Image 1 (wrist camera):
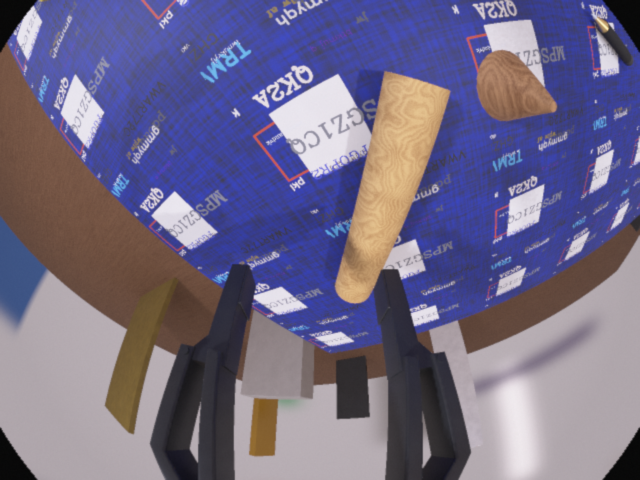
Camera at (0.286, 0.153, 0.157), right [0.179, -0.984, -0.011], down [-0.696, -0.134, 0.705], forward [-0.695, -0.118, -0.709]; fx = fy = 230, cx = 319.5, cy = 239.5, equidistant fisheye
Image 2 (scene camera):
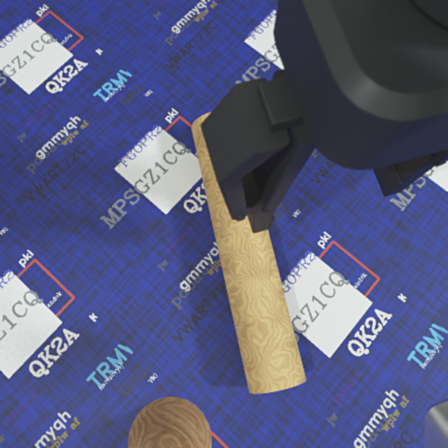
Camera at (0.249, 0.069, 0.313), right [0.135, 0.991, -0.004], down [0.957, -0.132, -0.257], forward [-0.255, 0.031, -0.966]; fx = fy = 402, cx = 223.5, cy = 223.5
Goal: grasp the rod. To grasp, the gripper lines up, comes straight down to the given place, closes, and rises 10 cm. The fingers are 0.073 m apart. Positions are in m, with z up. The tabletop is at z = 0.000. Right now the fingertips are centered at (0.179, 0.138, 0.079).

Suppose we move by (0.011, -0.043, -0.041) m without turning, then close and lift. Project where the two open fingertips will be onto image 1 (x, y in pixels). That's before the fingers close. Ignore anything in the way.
(327, 226) and (425, 230)

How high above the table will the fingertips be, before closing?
0.038 m

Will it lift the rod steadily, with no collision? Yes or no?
No
